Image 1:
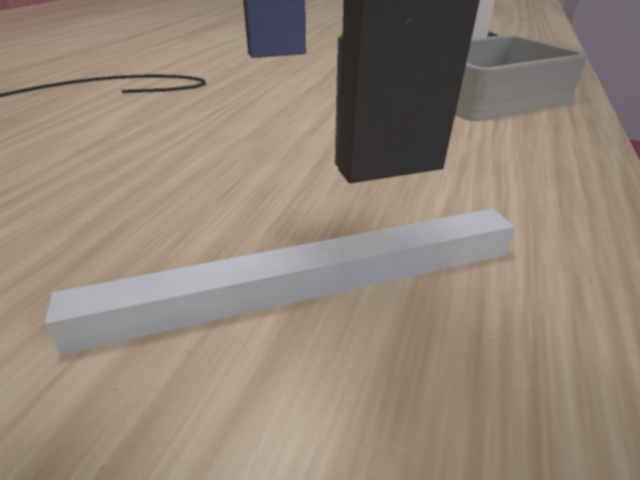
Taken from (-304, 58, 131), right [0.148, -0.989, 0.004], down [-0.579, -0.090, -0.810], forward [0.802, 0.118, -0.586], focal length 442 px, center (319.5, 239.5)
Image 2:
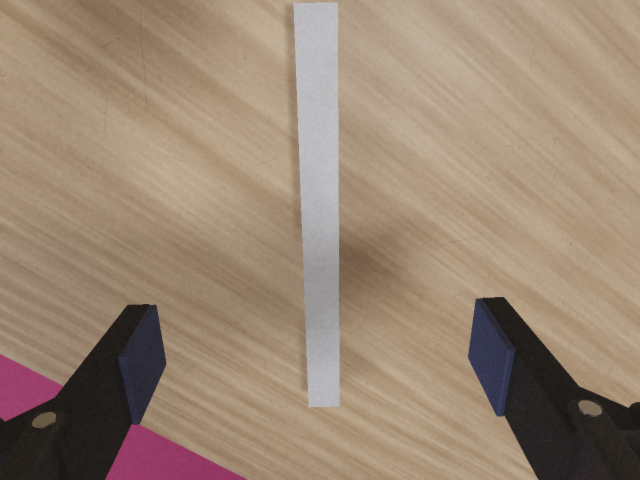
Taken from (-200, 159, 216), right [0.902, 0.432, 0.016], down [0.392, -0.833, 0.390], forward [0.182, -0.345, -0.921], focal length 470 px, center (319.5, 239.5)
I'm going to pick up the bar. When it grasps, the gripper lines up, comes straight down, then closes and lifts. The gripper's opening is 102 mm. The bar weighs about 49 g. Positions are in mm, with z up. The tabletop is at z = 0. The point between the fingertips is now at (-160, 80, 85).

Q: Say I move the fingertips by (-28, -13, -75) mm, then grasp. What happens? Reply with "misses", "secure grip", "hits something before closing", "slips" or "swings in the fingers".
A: secure grip
